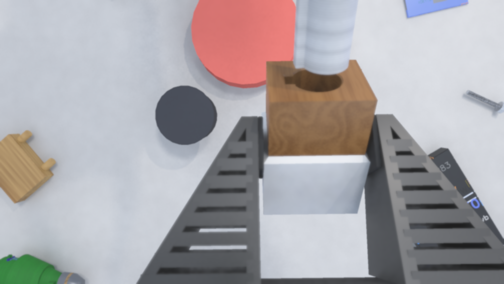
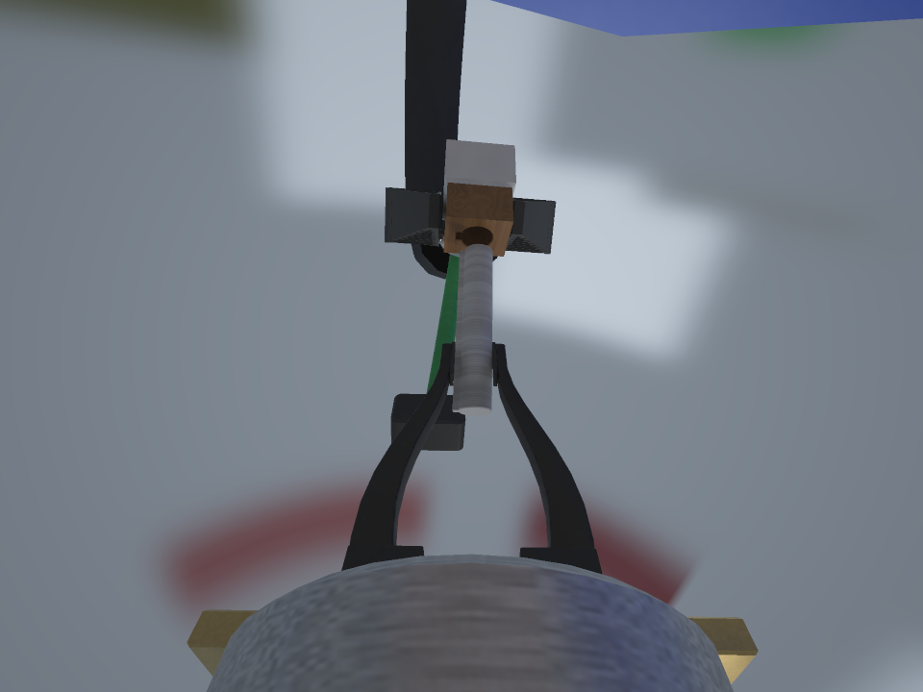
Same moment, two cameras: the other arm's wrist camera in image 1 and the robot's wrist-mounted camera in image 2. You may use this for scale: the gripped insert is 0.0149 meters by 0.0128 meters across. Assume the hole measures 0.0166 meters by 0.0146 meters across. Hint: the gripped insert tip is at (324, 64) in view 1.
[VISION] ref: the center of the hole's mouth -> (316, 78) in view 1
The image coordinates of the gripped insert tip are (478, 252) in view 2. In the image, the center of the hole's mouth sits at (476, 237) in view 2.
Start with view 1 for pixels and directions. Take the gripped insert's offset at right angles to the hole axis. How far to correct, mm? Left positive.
1.7 mm

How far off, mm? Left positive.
-1.7 mm

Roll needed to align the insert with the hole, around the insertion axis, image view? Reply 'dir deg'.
cw 5

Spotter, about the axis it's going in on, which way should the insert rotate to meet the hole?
Clockwise

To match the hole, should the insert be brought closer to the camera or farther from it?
Farther
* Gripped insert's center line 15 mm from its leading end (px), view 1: (330, 9)
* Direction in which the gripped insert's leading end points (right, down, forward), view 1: [0.03, 0.79, 0.62]
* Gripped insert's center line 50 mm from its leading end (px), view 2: (476, 354)
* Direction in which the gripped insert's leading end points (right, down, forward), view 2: [0.03, -0.91, 0.41]
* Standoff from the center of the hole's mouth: 5.8 mm
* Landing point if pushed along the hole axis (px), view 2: (478, 241)
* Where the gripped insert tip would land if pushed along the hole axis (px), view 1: (322, 83)
